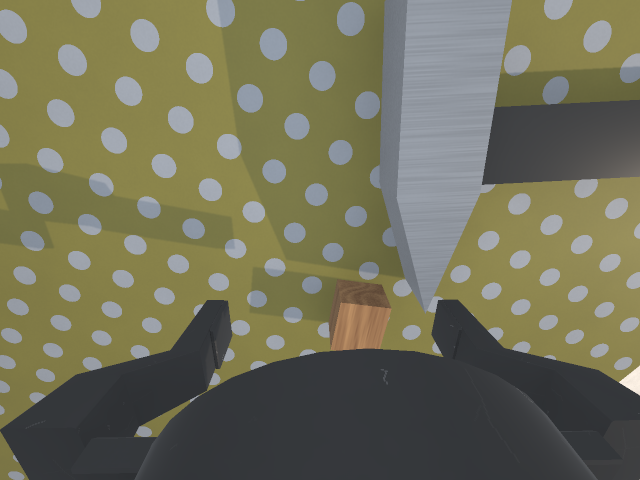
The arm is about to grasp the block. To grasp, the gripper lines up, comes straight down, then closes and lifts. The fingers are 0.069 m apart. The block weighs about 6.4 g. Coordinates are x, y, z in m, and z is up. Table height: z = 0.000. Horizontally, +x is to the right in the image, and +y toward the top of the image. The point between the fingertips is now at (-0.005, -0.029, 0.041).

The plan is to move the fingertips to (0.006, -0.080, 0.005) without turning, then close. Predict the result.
The fingers miss it, and close on air.

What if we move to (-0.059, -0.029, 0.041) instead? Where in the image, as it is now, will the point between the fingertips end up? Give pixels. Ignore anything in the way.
(172, 320)

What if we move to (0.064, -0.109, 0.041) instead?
(484, 463)

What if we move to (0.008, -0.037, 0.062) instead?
(386, 388)
